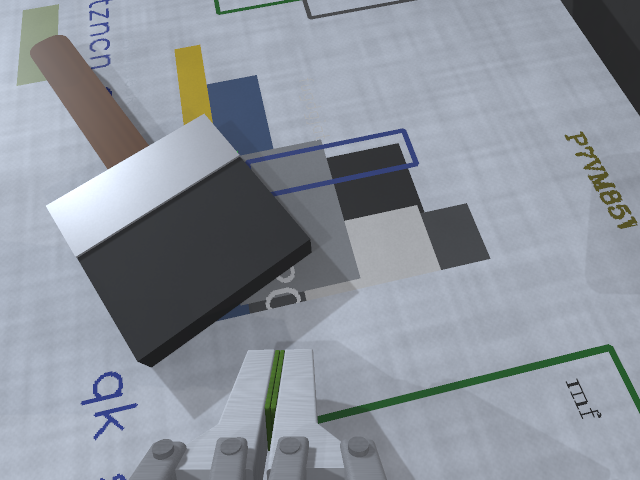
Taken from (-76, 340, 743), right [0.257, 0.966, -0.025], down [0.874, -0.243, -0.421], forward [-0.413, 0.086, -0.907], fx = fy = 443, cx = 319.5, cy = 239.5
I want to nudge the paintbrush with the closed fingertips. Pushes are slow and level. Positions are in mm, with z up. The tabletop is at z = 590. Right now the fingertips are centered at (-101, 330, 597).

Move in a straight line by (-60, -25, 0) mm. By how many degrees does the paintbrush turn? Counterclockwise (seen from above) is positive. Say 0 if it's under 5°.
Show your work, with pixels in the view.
The push goes from (281, 369) to (180, 225).
In the view, it goes mostly up.
The center of mass is at (149, 187).
The push's line passes through the center of mass.
Pushing up, through the center of mass, slides it with almost no turn.
Answer: 0

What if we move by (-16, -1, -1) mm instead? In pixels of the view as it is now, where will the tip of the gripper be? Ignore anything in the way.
(268, 323)

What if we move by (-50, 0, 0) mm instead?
(251, 232)

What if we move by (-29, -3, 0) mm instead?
(254, 288)

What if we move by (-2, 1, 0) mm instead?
(282, 360)
